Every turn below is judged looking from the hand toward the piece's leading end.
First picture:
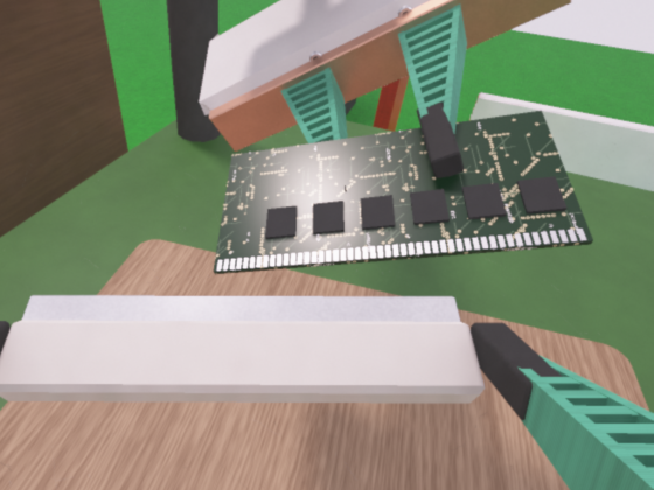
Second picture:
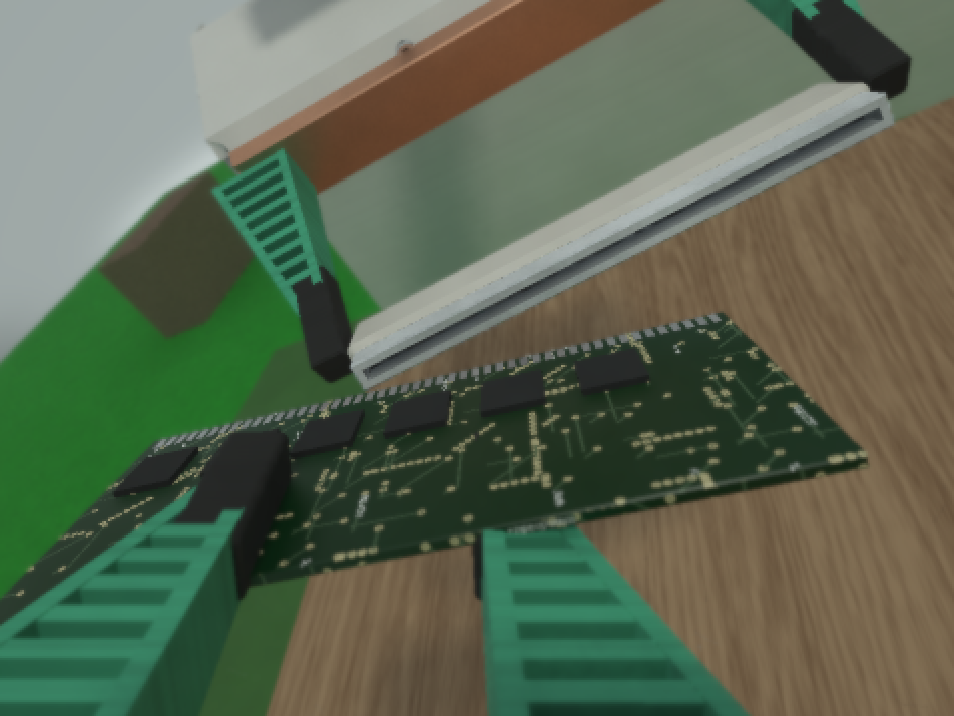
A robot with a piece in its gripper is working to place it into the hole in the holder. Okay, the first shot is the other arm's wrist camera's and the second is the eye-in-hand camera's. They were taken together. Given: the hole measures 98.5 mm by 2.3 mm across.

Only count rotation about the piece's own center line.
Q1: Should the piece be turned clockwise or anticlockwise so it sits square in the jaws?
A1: clockwise

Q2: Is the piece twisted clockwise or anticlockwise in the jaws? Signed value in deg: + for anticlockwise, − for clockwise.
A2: 15
